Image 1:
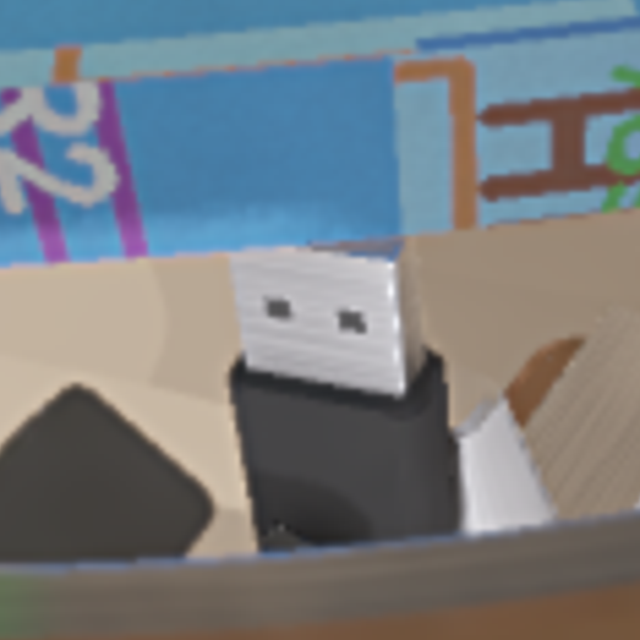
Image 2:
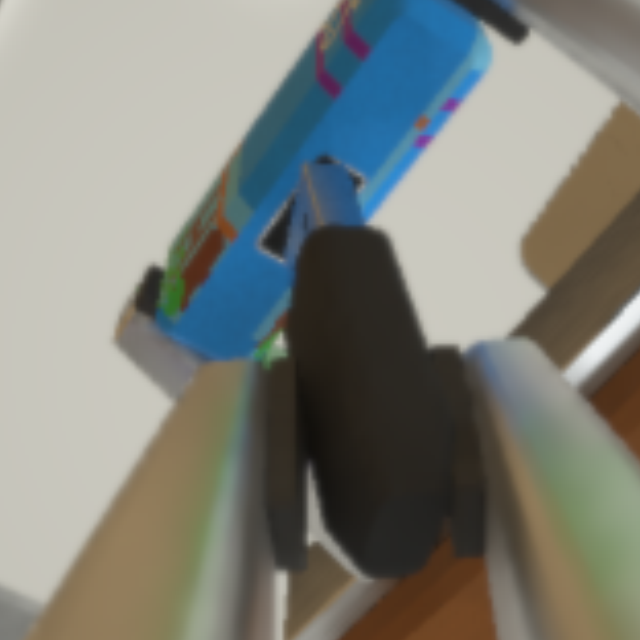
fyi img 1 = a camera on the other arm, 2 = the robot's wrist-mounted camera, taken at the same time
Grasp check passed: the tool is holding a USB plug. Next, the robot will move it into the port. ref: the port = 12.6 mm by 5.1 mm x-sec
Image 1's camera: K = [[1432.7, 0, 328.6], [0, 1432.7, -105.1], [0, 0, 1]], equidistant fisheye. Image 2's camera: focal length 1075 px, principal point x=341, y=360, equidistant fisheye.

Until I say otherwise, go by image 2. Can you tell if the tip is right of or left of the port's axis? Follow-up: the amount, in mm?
0 mm

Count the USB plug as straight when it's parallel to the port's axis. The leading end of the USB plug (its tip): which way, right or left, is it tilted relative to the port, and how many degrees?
Left, 8°

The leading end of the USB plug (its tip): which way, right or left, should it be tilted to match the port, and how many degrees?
Right, 8°

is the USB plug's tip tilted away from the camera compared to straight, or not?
no

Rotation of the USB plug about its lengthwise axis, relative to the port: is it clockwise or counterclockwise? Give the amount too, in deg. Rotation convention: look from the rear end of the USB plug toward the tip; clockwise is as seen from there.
24° counterclockwise

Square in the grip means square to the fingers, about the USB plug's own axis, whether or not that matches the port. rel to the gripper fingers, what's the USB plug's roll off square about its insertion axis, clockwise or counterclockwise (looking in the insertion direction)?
clockwise

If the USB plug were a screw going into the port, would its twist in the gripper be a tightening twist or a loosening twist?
It would be a tightening twist of 15 degrees.

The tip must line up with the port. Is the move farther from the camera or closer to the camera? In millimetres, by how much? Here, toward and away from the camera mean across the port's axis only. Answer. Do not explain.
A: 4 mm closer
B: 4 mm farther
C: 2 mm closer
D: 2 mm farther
D

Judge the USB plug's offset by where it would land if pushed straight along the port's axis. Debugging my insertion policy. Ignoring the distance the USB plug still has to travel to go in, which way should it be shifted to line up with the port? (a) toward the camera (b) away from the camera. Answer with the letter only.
b

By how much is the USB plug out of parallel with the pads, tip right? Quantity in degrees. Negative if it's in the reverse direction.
-8
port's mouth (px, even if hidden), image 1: x=345, y=193
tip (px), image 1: x=318, y=227
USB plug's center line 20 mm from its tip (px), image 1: x=344, y=446
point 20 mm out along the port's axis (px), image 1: x=362, y=387
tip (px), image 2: x=314, y=212
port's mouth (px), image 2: x=310, y=213
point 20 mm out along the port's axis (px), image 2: x=311, y=323
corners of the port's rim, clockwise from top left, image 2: x=323, y=155, x=365, y=180, x=298, y=267, x=257, y=245
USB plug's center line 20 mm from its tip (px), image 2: x=351, y=346
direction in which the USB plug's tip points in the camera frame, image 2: [-0.18, -0.68, 0.71]
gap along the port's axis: 4 mm
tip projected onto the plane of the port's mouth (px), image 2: x=314, y=196
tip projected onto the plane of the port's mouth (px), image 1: x=314, y=188

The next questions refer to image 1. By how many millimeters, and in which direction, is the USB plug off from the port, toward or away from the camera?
1 mm away from the camera

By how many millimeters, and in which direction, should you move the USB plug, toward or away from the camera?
1 mm toward the camera
